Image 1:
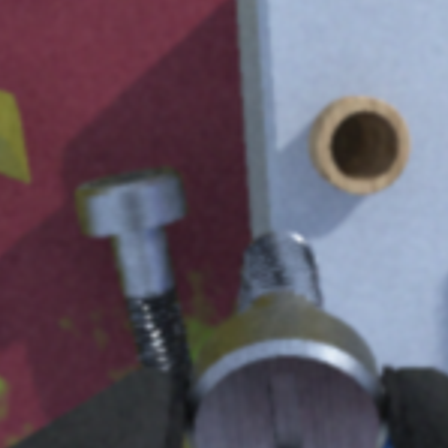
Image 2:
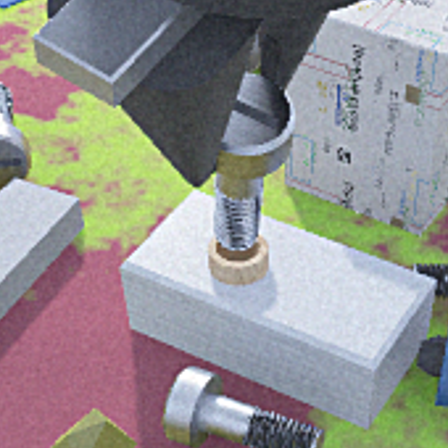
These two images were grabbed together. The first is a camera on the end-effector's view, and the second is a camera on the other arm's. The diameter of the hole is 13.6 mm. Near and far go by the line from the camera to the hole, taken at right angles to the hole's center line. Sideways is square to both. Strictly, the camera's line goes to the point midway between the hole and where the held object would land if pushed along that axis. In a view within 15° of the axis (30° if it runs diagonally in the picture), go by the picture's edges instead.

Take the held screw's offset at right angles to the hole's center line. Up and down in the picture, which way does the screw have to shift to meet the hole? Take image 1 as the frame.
Up
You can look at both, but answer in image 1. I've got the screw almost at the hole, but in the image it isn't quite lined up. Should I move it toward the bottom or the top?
top
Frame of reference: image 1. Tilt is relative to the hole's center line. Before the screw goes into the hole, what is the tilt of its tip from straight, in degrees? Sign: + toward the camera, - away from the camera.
-2°
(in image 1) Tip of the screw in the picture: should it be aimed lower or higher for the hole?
lower
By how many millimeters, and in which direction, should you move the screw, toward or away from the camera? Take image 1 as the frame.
10.0 mm away from the camera
